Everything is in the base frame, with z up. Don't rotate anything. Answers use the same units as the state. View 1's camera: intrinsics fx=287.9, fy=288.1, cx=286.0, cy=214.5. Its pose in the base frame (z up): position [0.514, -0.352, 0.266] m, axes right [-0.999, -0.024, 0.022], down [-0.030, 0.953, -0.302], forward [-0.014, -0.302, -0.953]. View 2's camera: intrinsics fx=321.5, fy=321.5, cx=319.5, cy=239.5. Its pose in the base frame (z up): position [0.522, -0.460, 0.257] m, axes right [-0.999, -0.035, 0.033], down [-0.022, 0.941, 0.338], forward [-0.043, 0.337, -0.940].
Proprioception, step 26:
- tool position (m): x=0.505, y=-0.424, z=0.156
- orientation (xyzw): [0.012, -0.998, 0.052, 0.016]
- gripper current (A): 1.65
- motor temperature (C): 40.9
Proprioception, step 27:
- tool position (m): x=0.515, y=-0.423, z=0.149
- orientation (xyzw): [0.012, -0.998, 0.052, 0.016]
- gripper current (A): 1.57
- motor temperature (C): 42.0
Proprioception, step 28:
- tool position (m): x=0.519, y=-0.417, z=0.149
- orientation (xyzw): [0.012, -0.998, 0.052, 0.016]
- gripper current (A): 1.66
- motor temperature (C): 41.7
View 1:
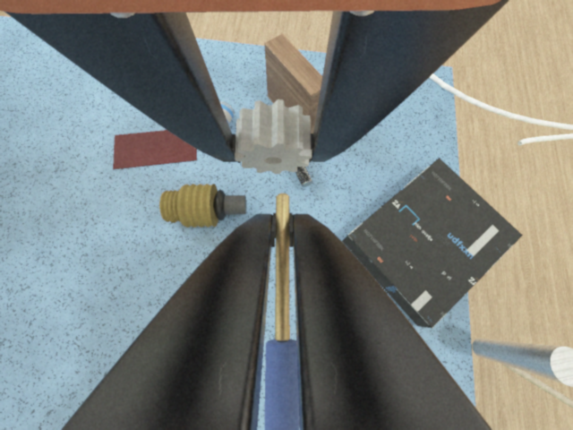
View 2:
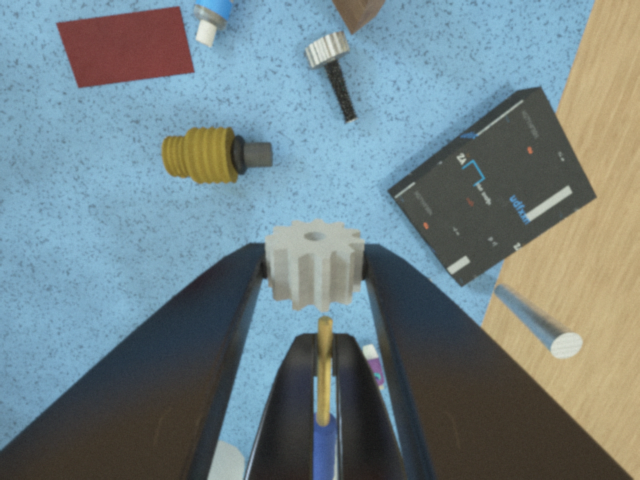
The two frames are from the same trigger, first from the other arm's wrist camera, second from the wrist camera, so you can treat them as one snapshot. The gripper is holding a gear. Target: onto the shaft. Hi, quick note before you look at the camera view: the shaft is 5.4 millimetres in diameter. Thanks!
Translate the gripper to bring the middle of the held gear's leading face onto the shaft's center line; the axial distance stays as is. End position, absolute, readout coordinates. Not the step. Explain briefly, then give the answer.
Now at x=0.519, y=-0.417, z=0.149
Move by x=-0.004, y=0.000, z=0.000
x: 0.519 - 0.004 = 0.515
y: -0.417 + 0.000 = -0.417
z: 0.149 + 0.000 = 0.149
Answer: x=0.515, y=-0.417, z=0.149

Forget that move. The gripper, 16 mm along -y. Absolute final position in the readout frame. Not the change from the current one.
x=0.519, y=-0.433, z=0.149
